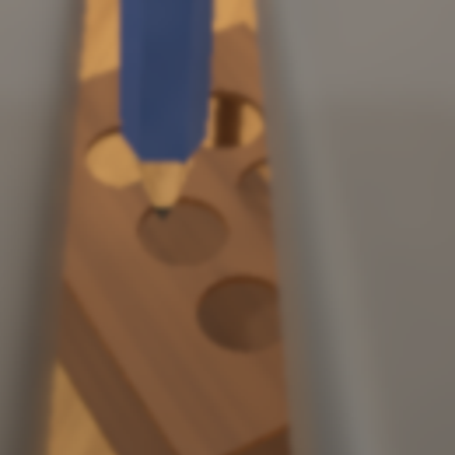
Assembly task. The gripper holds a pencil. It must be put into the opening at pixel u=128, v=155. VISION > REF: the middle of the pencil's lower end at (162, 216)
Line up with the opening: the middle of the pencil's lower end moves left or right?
left

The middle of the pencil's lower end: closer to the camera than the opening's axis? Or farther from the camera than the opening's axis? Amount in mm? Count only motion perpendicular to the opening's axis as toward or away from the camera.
17.8 mm closer

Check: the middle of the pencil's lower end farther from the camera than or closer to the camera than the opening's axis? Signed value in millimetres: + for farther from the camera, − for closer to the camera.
-17.8
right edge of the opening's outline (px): (171, 155)
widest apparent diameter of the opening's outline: 86 px
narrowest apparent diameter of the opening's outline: 63 px
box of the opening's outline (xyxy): [85, 125, 171, 187]
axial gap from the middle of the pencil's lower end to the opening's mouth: 8.0 mm
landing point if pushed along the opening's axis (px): (161, 252)
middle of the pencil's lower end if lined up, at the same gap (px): (128, 119)
